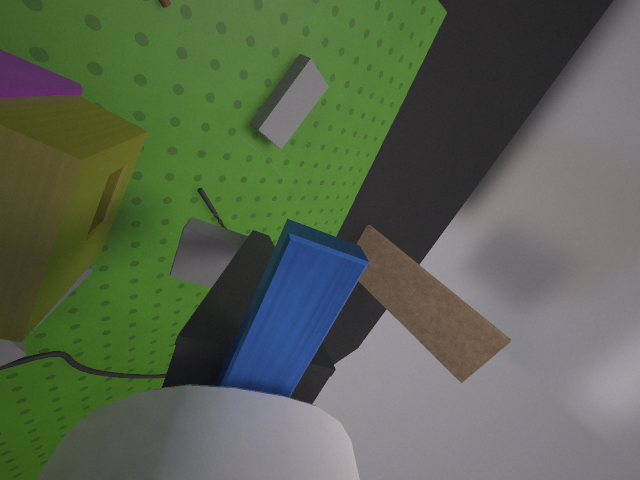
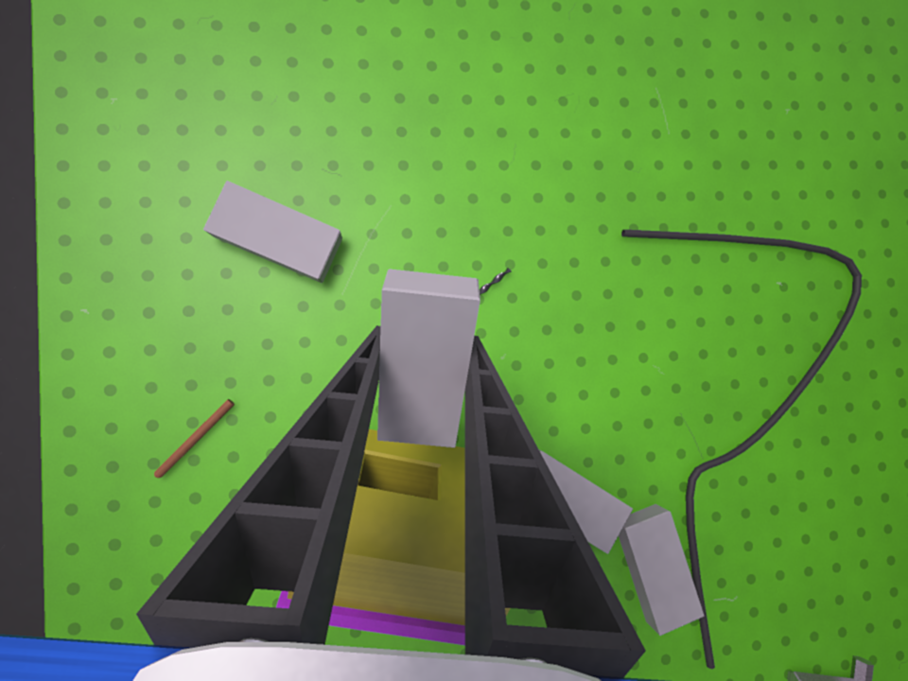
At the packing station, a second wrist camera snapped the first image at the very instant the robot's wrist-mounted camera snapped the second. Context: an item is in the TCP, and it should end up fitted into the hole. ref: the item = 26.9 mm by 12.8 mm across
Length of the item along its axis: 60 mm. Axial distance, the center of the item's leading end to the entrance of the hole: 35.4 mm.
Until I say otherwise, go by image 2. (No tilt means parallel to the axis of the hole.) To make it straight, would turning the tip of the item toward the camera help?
Yes

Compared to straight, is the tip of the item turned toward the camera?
No

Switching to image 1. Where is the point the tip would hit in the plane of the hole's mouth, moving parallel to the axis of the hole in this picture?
[91, 214]

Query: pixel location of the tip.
[180, 246]

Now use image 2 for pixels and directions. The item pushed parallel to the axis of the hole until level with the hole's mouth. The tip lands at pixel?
[397, 501]

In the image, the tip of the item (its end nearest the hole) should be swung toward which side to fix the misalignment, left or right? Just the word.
left

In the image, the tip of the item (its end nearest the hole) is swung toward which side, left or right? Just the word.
right

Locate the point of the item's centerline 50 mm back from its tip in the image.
[429, 311]

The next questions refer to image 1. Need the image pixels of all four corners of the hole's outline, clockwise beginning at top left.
[109, 176], [126, 165], [105, 222], [86, 239]

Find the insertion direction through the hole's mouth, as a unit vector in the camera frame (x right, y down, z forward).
[-0.81, -0.39, -0.44]

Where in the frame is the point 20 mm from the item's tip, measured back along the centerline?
[222, 259]

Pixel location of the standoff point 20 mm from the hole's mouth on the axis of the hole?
[154, 219]

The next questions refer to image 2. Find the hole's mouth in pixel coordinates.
[400, 474]

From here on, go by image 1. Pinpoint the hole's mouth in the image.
[107, 201]

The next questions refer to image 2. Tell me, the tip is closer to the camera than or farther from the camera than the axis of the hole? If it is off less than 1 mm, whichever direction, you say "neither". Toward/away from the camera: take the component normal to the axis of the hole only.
Closer

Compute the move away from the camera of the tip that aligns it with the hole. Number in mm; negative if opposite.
14.5

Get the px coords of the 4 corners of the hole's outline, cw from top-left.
[365, 451], [439, 465], [438, 498], [358, 483]

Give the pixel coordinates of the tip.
[417, 431]

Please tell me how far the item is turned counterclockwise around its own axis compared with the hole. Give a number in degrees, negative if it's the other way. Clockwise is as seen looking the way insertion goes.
0
